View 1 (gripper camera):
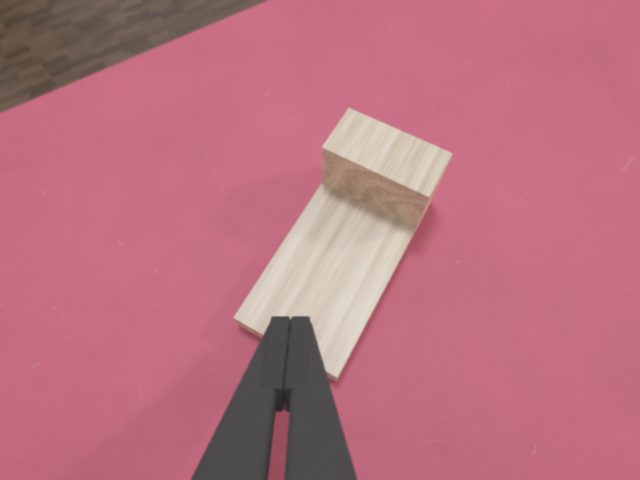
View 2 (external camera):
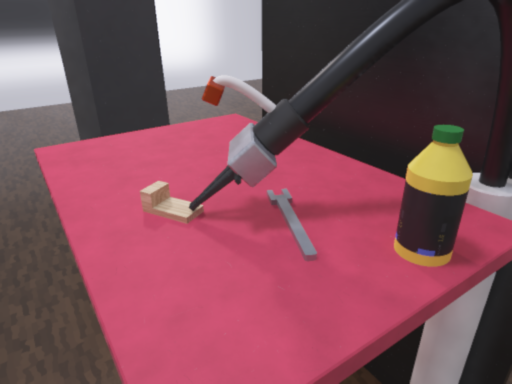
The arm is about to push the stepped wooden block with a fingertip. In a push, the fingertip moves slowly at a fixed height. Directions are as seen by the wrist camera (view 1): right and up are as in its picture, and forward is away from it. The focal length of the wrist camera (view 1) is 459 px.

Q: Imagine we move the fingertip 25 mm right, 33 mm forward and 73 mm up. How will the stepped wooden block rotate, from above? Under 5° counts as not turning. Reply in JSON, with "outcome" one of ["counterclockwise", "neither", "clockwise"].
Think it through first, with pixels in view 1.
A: The push goes from [290, 326] to [353, 140].
In view 1, it goes mostly up.
The center of mass is at [356, 223].
The push's line passes left of the center of mass.
Pushing up, left of the center of mass, turns it clockwise.
Answer: {"outcome": "clockwise"}
